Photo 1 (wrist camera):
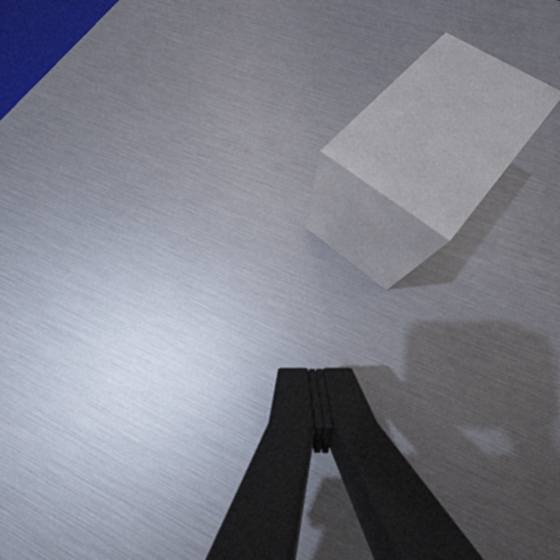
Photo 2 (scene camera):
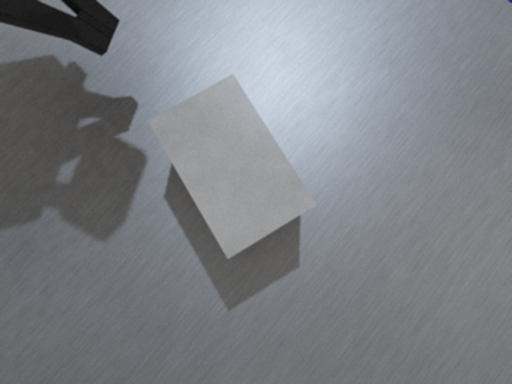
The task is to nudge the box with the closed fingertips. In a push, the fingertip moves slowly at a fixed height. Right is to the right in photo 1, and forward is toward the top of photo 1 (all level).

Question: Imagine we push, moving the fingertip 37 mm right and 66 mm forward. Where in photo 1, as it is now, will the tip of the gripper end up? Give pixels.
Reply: (407, 191)

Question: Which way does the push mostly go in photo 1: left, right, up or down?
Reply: up

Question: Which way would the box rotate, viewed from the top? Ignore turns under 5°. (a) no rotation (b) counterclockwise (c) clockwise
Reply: a

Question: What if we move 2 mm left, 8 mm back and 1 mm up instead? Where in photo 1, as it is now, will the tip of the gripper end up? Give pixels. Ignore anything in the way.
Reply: (307, 409)

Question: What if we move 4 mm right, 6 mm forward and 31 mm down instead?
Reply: (313, 362)
